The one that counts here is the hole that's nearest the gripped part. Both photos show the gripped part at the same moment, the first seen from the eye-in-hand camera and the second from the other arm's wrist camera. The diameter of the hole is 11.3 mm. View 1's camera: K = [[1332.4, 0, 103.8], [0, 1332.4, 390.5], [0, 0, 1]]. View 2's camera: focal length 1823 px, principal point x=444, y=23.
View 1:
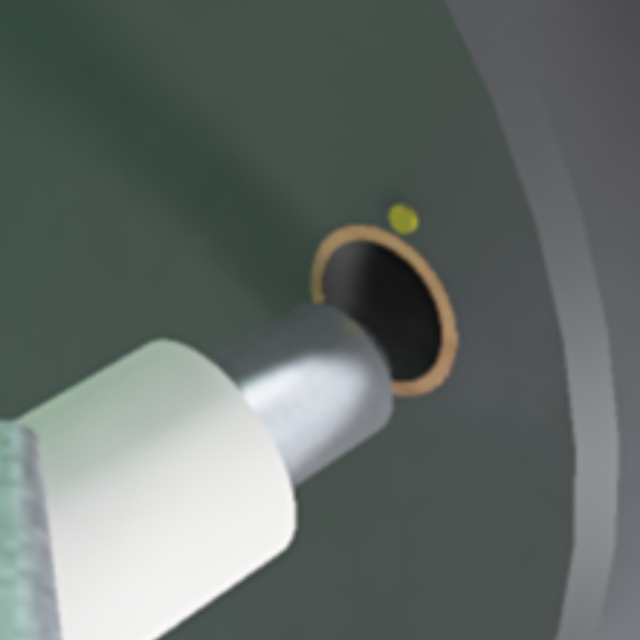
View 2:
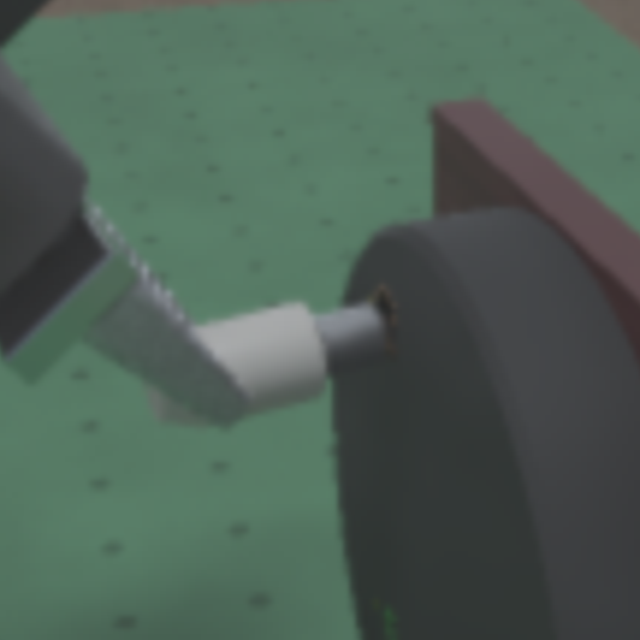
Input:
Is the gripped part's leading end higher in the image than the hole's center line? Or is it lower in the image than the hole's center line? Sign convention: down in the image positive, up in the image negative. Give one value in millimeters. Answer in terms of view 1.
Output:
1.9
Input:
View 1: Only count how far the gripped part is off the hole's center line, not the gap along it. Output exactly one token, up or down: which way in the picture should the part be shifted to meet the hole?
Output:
up
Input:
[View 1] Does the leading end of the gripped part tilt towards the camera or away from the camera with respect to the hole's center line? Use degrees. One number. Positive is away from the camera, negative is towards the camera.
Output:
-5.8
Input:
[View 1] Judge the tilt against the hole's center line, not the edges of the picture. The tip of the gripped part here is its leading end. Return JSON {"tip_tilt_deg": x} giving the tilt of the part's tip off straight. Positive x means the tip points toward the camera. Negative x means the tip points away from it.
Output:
{"tip_tilt_deg": 5.8}
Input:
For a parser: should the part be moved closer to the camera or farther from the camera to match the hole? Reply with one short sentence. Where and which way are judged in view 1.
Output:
It should be moved closer to the camera.
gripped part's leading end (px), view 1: x=353, y=358
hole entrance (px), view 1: x=380, y=312
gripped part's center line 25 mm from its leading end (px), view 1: x=83, y=529
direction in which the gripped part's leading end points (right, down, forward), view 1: [0.79, -0.46, 0.40]
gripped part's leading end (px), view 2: x=382, y=332
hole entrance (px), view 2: x=386, y=322
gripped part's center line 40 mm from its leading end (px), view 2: x=164, y=387
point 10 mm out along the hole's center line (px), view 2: x=333, y=331
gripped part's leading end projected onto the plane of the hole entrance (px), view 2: x=392, y=330
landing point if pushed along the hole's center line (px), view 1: x=371, y=347
